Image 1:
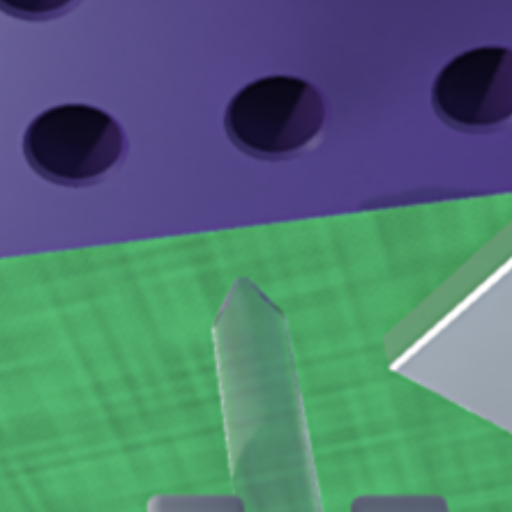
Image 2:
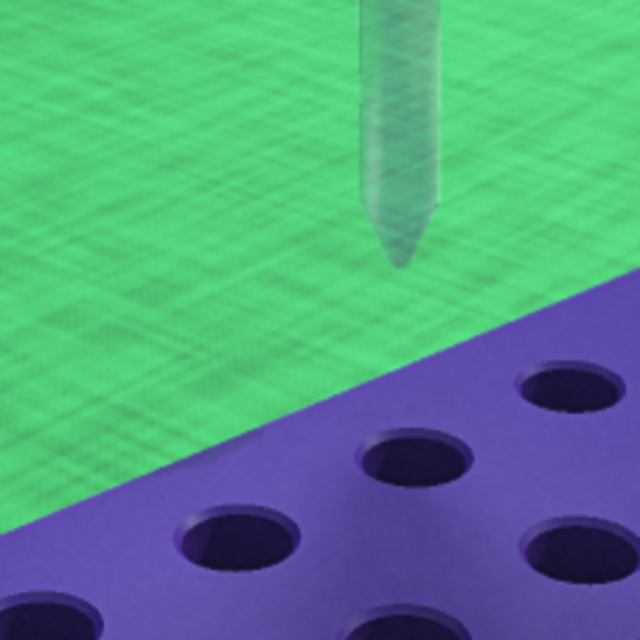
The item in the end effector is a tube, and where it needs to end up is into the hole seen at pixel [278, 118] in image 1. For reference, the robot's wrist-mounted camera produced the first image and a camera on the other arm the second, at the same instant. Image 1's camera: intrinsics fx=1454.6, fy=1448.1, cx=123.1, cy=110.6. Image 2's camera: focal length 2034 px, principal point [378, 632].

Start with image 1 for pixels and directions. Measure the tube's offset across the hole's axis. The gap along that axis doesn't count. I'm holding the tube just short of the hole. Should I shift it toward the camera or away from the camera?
I should shift it toward the camera.
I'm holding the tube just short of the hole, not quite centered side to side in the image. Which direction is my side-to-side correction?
Rightward.
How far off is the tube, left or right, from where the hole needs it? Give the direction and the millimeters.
6.4 mm left
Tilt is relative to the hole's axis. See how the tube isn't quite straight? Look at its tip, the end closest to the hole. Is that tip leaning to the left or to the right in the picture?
Left
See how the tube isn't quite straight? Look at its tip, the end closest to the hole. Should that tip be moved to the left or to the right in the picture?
Right
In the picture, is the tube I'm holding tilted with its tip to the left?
Yes
